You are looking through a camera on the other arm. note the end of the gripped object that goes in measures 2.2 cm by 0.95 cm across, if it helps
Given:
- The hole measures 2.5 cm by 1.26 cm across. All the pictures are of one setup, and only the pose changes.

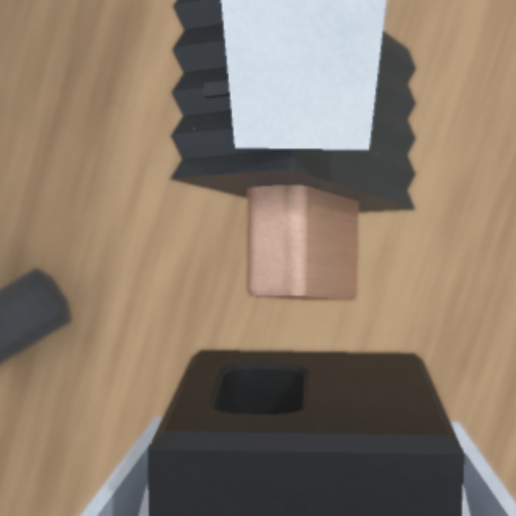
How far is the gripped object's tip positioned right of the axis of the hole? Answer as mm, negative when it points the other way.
6.3
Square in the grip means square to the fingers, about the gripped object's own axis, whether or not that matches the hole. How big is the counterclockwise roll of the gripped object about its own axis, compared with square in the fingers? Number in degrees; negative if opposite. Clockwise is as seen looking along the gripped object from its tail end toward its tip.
-27.1
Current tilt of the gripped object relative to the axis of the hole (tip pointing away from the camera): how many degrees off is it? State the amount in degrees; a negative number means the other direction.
-13.4
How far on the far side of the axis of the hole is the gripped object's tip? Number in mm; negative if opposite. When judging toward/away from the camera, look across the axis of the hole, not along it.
1.8
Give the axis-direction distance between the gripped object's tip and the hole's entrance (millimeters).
13.1 mm

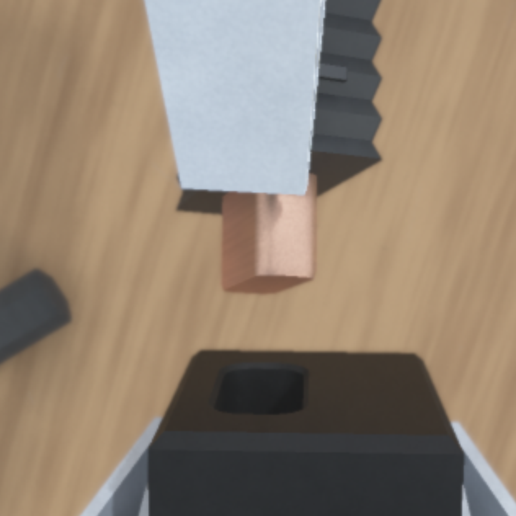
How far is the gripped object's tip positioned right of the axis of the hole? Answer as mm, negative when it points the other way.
0.7
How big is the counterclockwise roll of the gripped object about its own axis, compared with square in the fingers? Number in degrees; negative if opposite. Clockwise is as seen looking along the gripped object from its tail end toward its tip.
27.6
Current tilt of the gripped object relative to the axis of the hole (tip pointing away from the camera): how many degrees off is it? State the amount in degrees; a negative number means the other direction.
-18.8
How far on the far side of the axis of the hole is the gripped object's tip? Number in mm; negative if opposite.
6.4
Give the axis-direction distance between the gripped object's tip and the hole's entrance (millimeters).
14.1 mm

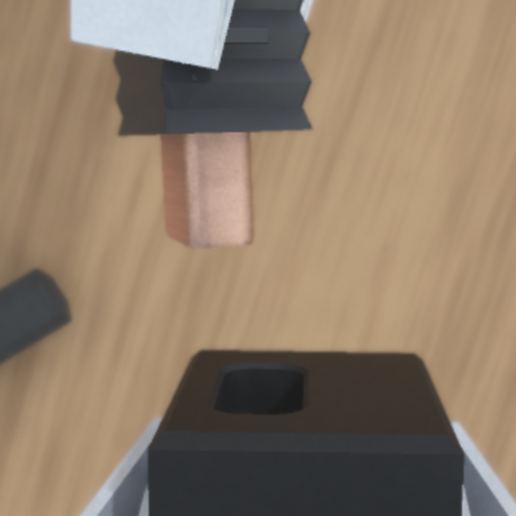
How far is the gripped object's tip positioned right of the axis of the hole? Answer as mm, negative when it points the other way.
-7.8
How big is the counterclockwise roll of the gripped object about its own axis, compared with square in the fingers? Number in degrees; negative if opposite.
26.7
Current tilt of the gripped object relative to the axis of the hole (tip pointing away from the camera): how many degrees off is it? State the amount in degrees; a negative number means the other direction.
-2.0
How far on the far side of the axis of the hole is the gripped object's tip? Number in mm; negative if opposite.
0.8
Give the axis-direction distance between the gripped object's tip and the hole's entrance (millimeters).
21.8 mm

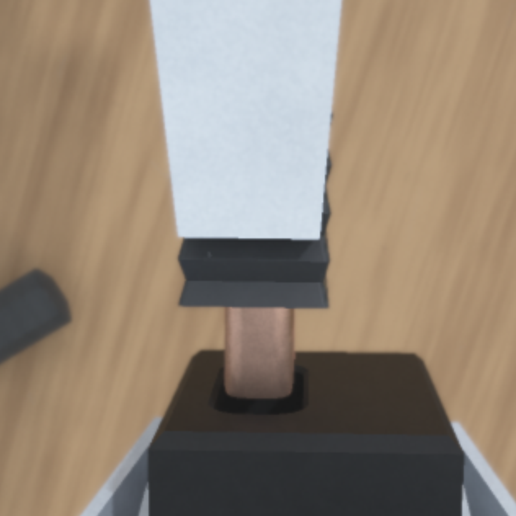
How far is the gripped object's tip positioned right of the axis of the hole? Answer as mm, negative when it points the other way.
0.0
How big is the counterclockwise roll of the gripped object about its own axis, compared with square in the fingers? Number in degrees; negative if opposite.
0.0
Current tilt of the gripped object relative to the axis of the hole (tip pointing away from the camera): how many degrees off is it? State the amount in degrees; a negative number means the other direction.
0.0
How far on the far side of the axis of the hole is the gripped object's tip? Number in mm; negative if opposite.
0.0
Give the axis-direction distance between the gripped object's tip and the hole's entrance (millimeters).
1.4 mm

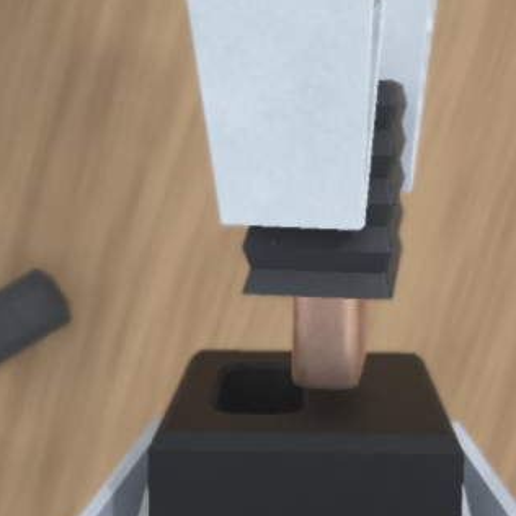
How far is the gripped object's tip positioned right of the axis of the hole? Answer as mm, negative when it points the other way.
10.4
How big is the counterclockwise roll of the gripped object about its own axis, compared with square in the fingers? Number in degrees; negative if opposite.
5.5
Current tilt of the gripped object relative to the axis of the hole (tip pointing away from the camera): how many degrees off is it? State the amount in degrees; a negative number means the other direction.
0.2
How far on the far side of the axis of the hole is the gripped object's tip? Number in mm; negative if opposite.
0.1
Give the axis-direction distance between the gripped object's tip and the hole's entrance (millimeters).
2.9 mm
